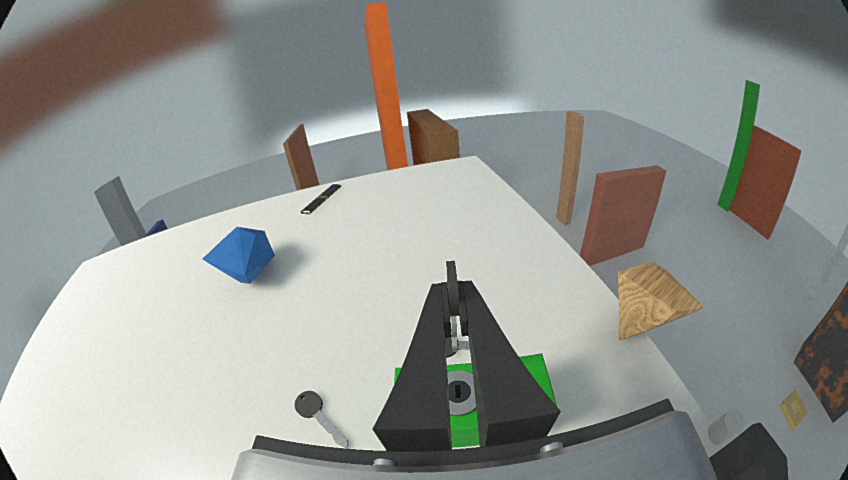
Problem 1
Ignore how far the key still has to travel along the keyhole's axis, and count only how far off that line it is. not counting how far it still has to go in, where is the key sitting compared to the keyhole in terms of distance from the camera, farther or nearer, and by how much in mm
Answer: farther, 12 mm

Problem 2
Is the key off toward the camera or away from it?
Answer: away
